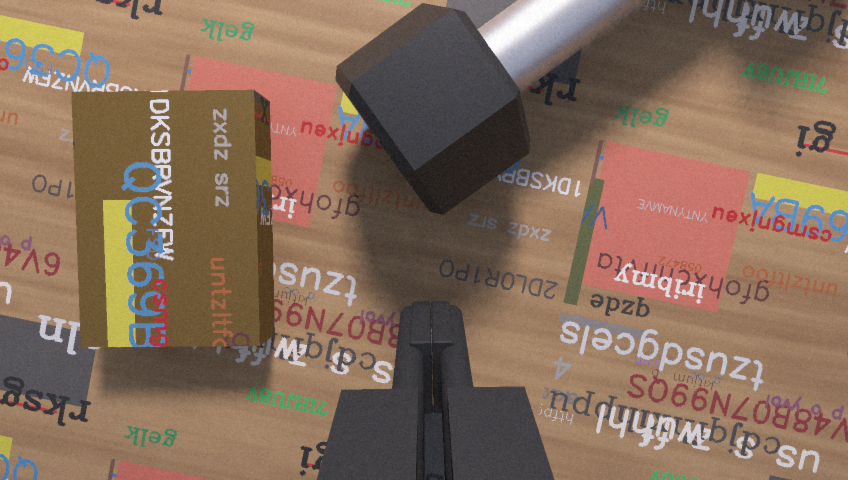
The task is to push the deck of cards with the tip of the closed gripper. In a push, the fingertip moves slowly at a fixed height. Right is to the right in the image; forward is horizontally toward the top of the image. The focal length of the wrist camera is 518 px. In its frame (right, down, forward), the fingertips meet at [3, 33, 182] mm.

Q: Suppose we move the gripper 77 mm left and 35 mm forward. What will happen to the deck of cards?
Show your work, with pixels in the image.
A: The push goes from [431, 333] to [212, 232].
In the image, it goes mostly left.
The center of mass is at [178, 219]. Projected to the push's height, it's at [172, 219].
The push's line passes through the center of mass.
Pushing left, through the center of mass, slides it with almost no turn.
Answer: It slides along with almost no turn.

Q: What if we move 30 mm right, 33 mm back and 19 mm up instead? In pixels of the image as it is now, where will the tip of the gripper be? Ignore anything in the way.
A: [527, 451]

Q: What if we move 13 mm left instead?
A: [393, 333]

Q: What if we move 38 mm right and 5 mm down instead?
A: [536, 330]
